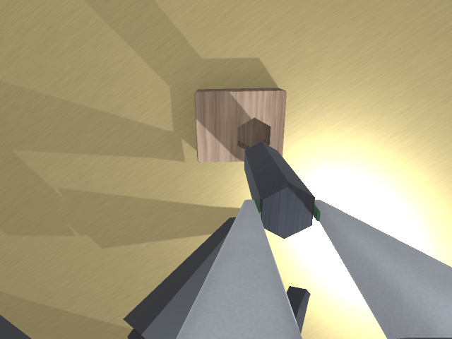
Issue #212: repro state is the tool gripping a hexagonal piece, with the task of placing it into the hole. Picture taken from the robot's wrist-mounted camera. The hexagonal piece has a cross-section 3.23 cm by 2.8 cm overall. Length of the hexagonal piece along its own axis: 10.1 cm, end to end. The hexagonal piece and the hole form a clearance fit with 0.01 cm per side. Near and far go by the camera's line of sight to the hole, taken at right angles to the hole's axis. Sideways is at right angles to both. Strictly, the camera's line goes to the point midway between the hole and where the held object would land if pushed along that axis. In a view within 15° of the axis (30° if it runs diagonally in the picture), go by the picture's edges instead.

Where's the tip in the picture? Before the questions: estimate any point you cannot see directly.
(260, 159)
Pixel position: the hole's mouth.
(254, 136)
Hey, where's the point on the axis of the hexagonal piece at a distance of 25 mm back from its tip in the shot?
(264, 168)
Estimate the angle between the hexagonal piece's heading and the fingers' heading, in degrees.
0°
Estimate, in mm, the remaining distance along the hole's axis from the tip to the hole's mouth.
Unclear at this size: about 2 to 28 mm. A closer look would help.
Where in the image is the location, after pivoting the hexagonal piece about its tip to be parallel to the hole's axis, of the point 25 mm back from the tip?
(265, 169)
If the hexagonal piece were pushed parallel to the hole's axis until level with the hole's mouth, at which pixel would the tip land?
(259, 156)
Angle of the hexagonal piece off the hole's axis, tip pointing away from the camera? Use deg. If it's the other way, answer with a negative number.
+3
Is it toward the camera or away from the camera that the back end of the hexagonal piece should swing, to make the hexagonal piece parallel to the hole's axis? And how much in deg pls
Away, 3°
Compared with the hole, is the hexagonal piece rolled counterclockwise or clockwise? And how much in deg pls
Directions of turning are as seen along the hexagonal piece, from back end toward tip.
Clockwise, 1°
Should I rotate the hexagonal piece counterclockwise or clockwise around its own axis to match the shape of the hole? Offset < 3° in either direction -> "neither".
neither
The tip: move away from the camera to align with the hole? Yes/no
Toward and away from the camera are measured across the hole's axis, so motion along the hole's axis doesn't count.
No
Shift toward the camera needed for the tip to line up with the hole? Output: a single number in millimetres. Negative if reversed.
+19.0
